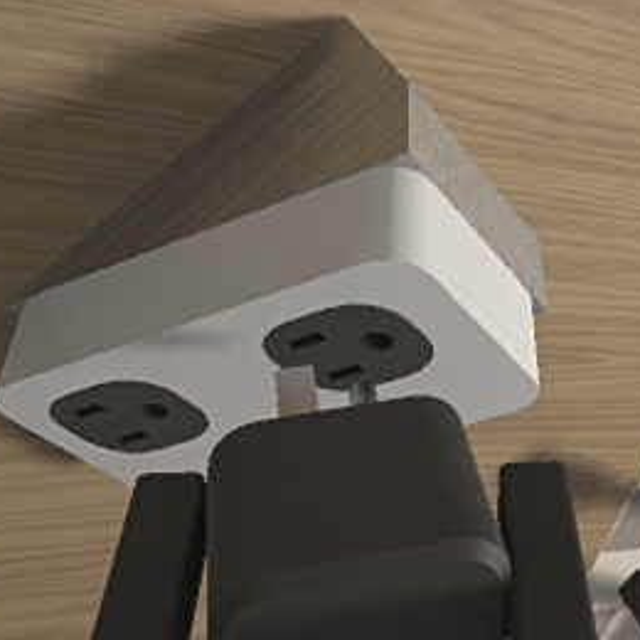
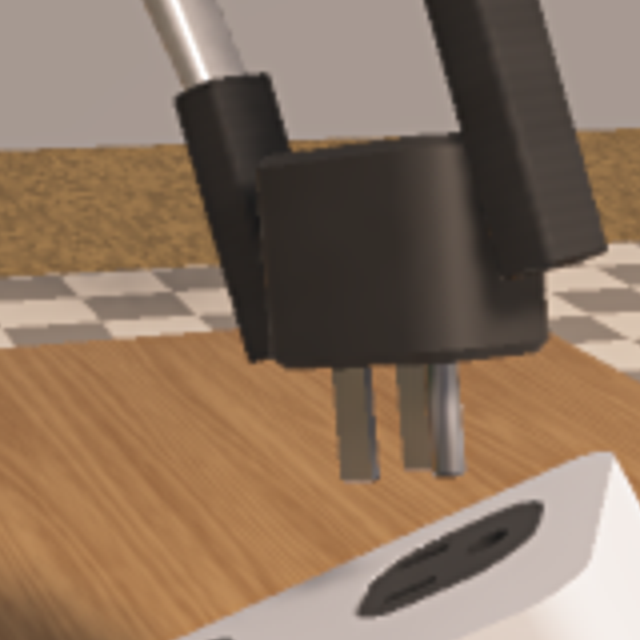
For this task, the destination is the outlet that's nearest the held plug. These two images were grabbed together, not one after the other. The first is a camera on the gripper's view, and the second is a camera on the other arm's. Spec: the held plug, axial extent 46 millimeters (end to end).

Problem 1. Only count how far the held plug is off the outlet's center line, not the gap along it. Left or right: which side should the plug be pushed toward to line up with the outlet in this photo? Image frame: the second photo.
left
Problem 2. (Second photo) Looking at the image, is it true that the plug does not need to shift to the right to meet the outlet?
Yes
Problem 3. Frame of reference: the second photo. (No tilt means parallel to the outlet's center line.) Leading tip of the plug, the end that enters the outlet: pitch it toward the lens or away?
Away
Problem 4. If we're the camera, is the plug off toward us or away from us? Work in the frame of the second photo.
away from us
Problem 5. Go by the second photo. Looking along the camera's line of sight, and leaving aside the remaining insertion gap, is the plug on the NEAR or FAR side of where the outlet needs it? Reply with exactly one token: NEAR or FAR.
FAR
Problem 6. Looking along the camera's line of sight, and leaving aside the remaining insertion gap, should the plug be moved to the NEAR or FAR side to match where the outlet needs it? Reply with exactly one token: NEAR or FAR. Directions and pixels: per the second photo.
NEAR
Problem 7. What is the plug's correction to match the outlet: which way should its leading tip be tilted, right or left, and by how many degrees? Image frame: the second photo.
Right, 24 degrees
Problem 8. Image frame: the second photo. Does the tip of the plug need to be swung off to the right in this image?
Yes.
